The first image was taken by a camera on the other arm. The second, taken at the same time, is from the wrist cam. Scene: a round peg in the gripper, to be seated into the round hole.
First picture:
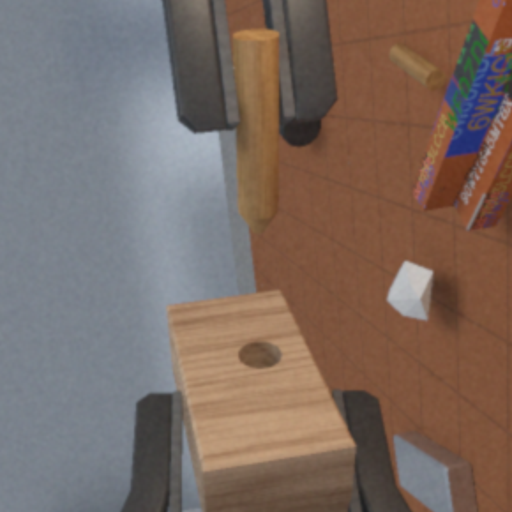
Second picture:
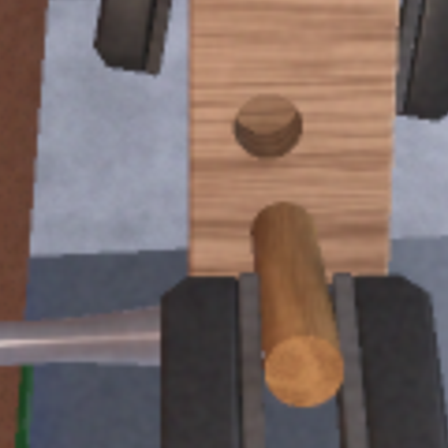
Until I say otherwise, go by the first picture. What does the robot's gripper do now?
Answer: It's lined up and straight, so slide it straight in.
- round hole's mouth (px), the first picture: [260, 354]
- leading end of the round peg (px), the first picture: [258, 231]
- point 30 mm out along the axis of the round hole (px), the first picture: [258, 192]
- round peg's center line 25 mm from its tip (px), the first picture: [256, 62]
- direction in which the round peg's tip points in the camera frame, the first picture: [0.05, 0.83, 0.56]
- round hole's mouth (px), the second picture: [268, 126]
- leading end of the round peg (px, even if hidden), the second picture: [281, 216]
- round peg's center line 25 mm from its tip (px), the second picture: [300, 348]
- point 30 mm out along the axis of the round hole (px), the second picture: [285, 245]
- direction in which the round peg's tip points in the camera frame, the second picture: [0.00, -0.30, 0.96]
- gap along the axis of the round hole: 23.6 mm
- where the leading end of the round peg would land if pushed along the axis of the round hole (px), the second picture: [268, 126]
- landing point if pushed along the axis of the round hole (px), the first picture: [260, 354]
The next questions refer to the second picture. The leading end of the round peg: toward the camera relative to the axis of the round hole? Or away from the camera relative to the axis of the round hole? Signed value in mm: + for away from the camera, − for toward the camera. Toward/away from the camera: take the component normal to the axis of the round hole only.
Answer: 0.0
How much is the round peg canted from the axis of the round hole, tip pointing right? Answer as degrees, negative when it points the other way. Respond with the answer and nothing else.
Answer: 0
